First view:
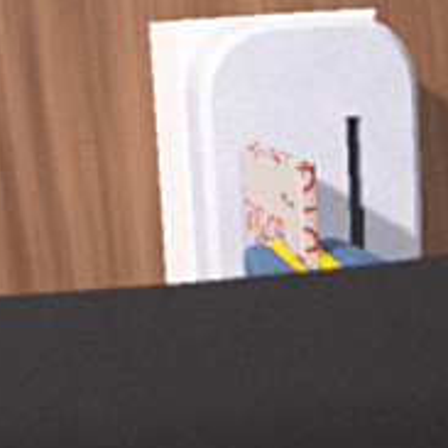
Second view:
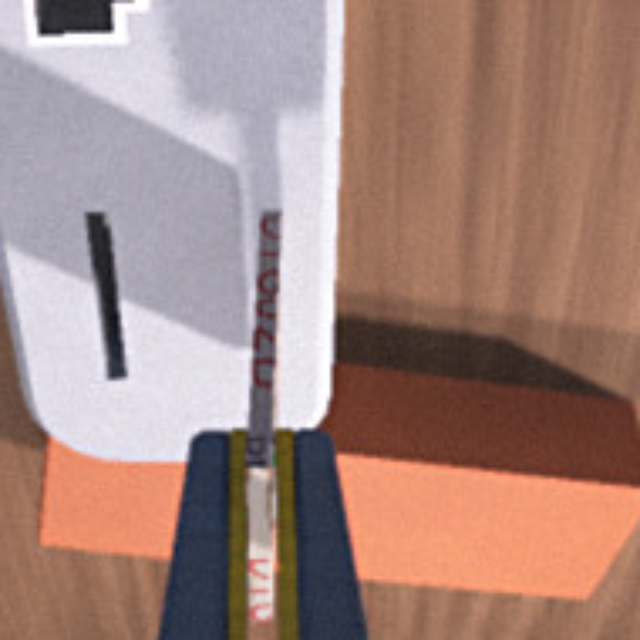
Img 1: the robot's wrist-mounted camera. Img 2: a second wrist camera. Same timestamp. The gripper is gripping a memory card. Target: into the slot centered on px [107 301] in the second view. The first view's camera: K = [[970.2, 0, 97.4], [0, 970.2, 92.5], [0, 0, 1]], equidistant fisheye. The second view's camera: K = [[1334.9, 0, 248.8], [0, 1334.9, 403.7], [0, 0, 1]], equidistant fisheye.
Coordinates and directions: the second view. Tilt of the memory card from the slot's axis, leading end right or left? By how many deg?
3 deg right
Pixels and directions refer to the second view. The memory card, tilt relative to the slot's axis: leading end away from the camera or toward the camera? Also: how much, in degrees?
2 deg toward
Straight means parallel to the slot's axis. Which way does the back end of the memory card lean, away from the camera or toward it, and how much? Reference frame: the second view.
Away from the camera, 2 degrees.
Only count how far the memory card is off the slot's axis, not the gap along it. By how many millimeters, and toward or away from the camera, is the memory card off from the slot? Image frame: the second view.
4 mm toward the camera.
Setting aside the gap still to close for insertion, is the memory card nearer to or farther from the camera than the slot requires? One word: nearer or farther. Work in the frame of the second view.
nearer
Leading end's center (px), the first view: x=252, y=219
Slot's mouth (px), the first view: x=356, y=192
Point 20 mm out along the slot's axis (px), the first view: x=397, y=216
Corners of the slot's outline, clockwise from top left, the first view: x=345, y=116, x=360, y=115, x=365, y=265, x=350, y=267
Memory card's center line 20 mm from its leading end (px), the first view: x=286, y=243
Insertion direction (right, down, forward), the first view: [-0.03, -0.07, 1.00]
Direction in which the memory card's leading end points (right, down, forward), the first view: [-0.07, -0.04, 1.00]
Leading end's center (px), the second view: x=271, y=296
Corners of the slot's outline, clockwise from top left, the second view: x=84, y=213, x=109, y=212, x=128, y=379, x=106, y=379
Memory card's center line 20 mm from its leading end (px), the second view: x=264, y=445
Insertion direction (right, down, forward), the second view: [0.00, -0.74, 0.68]
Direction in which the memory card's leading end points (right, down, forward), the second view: [0.05, -0.76, 0.65]
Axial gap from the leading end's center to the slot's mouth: 2 mm
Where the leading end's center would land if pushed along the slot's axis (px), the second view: x=271, y=282
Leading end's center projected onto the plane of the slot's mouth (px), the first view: x=249, y=216
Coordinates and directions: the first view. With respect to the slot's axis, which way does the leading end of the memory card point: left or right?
Left
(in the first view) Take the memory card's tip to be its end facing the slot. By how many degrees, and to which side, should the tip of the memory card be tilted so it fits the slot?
3° to the right
